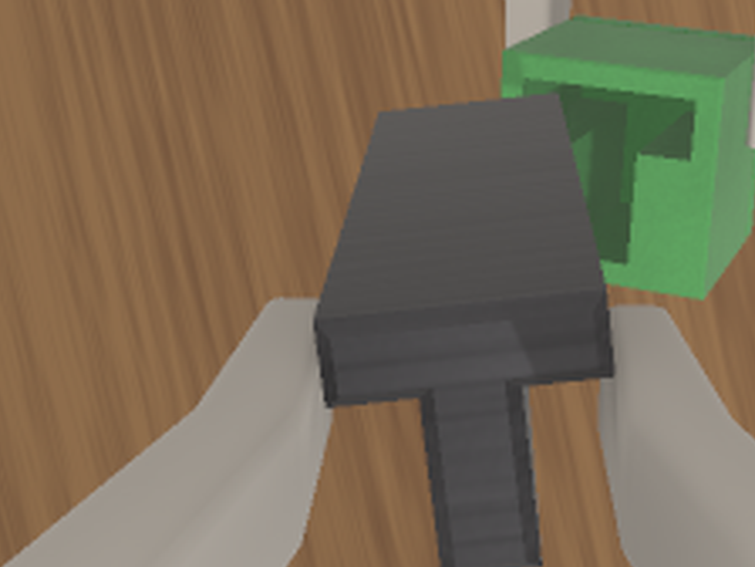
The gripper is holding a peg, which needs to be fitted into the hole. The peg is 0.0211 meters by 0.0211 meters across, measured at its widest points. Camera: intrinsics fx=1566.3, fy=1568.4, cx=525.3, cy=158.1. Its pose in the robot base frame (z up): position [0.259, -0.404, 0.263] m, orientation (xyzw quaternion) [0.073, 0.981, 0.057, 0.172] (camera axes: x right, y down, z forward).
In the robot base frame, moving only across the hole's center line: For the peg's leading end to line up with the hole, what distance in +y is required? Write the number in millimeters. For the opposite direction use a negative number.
2.8
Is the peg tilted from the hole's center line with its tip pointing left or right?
Left
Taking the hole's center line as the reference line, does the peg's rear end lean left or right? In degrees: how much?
Right, 20 degrees
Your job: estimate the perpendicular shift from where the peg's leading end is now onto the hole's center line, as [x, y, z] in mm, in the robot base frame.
[-11.8, 2.8, -0.1]
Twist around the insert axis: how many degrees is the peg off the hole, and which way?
10°, counterclockwise
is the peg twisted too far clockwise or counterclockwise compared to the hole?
counterclockwise
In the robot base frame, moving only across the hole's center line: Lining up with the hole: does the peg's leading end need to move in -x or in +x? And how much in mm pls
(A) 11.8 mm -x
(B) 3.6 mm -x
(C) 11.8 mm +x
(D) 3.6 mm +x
A
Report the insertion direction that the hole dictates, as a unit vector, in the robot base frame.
[-0.01, -0.08, -1.00]
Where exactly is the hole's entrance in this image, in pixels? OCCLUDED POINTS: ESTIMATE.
(601, 175)
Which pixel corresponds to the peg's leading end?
(478, 186)
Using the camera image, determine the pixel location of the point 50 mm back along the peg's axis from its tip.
(477, 326)
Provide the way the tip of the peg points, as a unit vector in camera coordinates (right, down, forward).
[-0.03, -0.23, 0.97]
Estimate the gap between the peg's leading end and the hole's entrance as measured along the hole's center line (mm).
11.4 mm
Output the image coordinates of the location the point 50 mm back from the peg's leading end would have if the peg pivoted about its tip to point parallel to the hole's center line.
(284, 318)
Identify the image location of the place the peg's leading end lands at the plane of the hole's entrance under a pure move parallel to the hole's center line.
(509, 165)
